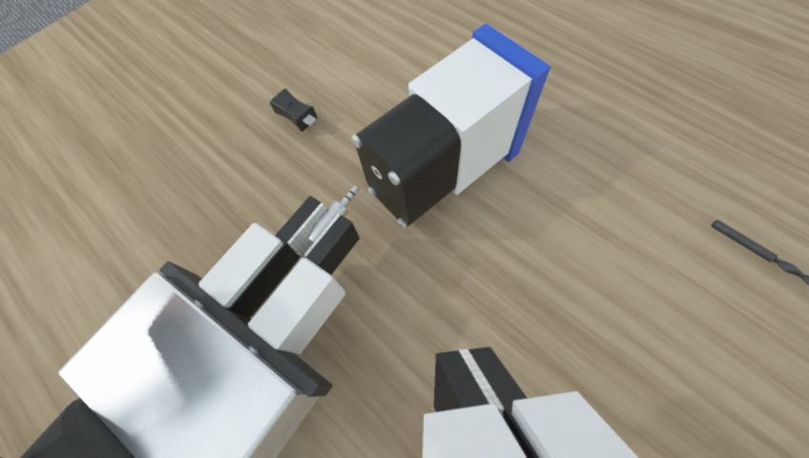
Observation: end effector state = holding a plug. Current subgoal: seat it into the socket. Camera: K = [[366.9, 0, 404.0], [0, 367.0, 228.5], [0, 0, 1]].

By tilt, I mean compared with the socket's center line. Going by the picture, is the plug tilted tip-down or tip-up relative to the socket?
tip-up
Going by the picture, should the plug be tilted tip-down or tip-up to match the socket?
tip-down
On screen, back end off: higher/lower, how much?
Lower, 13°
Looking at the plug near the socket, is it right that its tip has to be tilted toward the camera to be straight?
Yes
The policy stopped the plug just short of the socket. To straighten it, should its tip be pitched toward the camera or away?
Its tip should be pitched toward the camera.
